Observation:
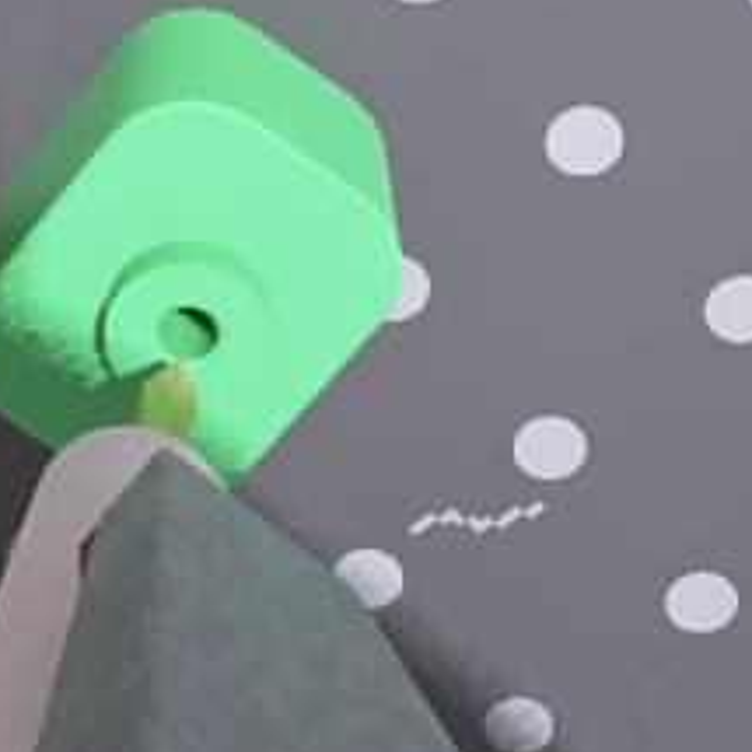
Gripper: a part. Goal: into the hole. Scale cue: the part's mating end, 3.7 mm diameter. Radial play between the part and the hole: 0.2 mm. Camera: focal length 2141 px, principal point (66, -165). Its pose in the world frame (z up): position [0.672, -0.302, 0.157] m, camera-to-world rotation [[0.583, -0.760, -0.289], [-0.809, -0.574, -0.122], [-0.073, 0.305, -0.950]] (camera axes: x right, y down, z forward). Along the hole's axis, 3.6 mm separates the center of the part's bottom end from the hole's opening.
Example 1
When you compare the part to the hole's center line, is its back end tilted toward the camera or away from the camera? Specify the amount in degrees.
Toward, 5°

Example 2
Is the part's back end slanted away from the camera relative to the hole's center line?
No

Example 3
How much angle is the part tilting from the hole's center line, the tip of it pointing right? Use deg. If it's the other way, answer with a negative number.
+6

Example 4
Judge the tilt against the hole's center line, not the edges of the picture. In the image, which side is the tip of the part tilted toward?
Right

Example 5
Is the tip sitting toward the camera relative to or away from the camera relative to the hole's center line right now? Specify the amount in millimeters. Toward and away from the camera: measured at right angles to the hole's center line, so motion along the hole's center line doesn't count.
0 mm

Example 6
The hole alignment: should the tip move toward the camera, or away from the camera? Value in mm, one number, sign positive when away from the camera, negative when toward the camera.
0

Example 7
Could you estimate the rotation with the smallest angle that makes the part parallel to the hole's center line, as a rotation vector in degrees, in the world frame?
[8, -1, 0]

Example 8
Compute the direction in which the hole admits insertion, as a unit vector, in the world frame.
[0.00, 0.00, -1.00]

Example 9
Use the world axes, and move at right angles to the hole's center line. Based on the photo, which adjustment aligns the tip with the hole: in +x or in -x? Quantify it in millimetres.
0 mm

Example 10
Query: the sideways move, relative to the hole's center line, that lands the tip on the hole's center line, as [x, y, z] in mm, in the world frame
[0.0, -0.6, 0.0]

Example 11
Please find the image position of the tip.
(179, 361)

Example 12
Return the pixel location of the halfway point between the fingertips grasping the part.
(80, 704)

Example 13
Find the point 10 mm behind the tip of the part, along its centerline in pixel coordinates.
(157, 437)

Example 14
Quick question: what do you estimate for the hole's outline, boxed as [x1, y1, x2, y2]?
[157, 310, 218, 364]

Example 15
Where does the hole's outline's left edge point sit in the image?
(157, 335)

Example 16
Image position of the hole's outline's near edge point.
(188, 310)

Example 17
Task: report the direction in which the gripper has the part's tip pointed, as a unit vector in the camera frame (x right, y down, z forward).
[0.18, -0.21, 0.96]

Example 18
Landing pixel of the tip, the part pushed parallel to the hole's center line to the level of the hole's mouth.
(181, 332)
